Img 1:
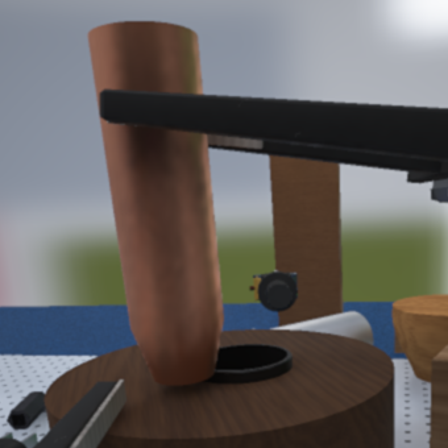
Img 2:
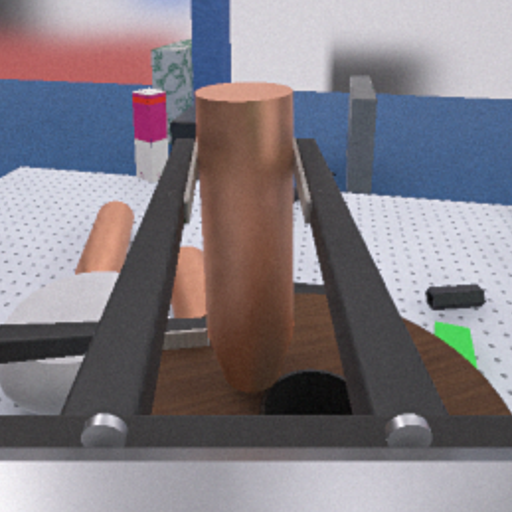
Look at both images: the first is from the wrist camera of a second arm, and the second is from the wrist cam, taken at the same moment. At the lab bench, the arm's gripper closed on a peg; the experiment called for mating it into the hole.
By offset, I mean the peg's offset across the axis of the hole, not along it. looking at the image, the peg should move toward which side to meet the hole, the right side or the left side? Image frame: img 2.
the right side
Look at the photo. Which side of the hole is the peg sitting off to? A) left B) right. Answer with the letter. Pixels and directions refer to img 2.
A
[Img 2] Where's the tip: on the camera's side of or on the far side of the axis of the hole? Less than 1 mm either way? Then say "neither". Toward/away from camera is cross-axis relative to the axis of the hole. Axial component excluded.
far side
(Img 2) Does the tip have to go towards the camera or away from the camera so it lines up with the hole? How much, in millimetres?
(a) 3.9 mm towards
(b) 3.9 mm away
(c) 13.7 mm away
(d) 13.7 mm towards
d
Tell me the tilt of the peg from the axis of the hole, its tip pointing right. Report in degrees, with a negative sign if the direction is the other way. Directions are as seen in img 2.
+2
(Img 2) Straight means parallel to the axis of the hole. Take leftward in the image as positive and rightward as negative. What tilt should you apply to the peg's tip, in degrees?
2°
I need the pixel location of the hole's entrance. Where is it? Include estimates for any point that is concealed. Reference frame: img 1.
(241, 356)
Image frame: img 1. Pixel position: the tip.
(184, 374)
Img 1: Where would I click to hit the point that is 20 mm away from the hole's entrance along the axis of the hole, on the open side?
(237, 298)
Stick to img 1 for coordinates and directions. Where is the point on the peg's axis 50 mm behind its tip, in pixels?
(164, 205)
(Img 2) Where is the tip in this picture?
(251, 369)
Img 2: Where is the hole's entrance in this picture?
(318, 412)
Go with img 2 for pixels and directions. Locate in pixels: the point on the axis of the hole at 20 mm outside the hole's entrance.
(321, 353)
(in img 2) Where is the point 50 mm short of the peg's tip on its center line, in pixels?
(247, 227)
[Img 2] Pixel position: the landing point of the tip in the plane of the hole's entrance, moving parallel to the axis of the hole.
(251, 371)
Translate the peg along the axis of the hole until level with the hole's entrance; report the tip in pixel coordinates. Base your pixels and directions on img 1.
(184, 376)
